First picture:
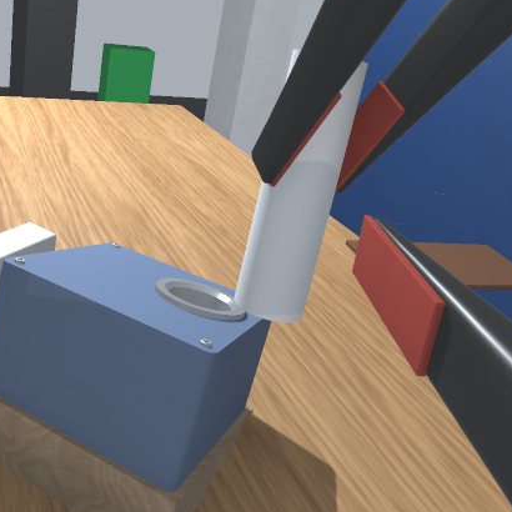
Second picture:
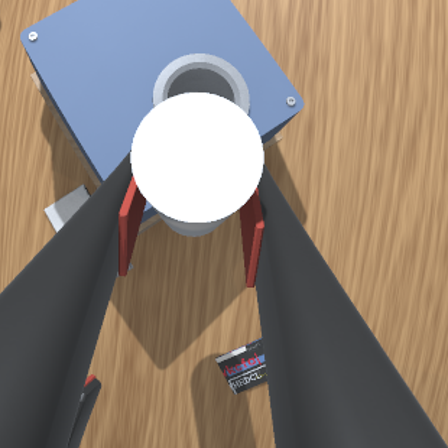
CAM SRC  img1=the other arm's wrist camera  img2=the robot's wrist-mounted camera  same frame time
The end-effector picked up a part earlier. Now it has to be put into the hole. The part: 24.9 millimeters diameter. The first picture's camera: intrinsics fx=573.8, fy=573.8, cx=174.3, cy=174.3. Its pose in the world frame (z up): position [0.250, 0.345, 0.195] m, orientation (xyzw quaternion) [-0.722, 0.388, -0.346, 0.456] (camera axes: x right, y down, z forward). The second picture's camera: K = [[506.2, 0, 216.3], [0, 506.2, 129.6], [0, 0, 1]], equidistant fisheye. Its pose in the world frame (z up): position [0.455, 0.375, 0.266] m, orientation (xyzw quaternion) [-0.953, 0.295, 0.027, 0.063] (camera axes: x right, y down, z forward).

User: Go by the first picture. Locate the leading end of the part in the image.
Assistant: (267, 306)

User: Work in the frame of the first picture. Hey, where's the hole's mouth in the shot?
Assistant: (200, 295)

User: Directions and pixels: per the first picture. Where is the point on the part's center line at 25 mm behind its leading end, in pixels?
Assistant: (284, 241)

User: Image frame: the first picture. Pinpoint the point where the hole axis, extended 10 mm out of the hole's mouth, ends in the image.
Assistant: (207, 273)

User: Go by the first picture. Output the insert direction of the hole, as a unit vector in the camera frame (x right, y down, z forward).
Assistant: [-0.27, 0.96, 0.08]

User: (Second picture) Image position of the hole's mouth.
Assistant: (201, 98)

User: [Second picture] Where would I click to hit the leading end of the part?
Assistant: (193, 202)

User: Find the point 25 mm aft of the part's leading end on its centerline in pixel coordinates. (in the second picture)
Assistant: (193, 194)

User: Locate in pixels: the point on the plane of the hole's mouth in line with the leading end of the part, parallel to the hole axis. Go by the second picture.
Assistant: (189, 206)

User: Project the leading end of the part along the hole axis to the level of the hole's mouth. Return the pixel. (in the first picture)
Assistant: (256, 342)

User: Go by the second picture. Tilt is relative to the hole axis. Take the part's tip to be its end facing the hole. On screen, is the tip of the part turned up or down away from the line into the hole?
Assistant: up

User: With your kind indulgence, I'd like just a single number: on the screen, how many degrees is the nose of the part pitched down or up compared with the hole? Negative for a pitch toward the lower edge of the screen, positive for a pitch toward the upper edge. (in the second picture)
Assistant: +1.8°

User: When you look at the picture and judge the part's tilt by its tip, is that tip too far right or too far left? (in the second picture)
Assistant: The tip is too far right.

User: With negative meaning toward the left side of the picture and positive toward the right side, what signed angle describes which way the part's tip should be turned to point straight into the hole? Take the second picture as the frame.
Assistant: -5.8°

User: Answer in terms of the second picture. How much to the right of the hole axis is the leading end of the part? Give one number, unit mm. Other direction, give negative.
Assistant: -4.6

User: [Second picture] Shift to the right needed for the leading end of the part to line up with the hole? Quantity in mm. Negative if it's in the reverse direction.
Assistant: 4.6

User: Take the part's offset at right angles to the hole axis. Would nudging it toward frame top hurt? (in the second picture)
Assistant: No
